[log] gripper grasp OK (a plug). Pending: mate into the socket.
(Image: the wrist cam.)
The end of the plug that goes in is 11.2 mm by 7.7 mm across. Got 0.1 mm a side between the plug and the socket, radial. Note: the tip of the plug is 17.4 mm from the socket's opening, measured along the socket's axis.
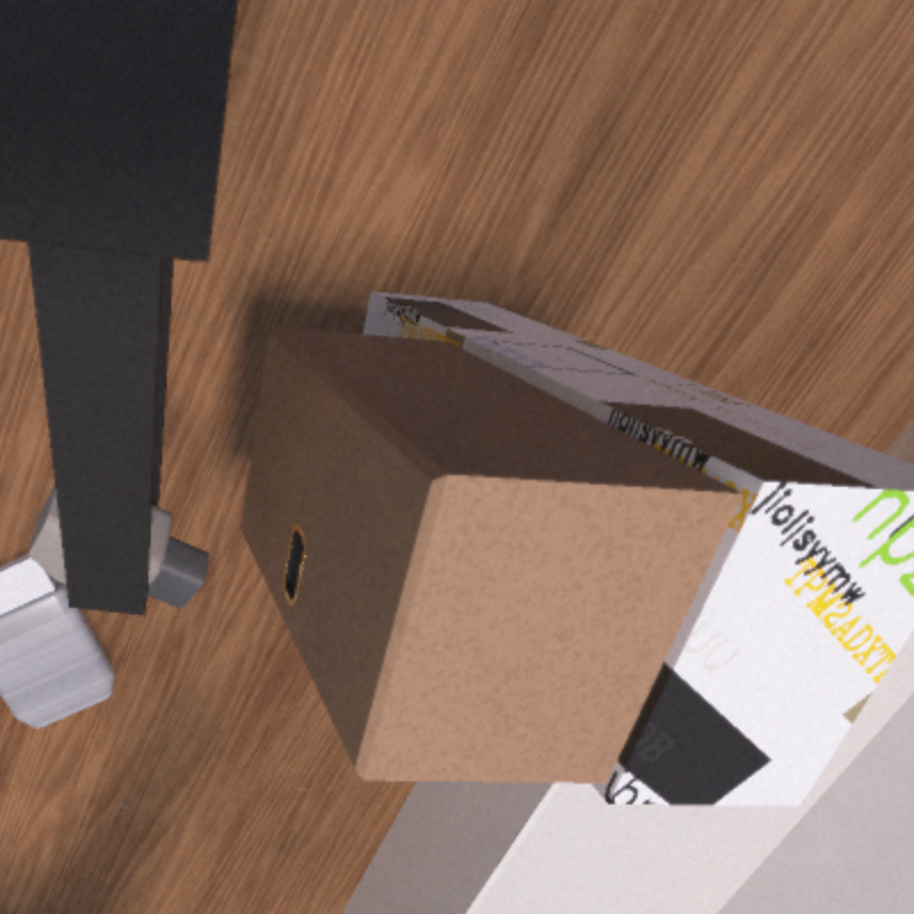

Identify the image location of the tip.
(194, 581)

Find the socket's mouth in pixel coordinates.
(294, 565)

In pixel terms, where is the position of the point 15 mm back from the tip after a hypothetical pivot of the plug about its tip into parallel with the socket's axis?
(109, 577)

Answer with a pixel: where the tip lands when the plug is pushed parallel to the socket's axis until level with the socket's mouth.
(289, 585)

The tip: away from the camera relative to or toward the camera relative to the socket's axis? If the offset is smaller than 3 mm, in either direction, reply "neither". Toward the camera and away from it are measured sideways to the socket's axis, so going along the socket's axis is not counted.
neither

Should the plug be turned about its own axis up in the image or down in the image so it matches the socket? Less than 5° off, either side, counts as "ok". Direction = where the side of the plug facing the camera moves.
Up

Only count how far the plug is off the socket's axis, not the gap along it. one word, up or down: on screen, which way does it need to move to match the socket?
up

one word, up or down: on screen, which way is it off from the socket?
down

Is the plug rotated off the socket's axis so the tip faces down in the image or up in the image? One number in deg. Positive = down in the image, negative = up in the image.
19.2

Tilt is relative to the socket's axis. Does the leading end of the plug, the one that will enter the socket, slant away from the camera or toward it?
away

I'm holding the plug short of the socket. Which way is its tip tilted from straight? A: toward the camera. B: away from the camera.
B
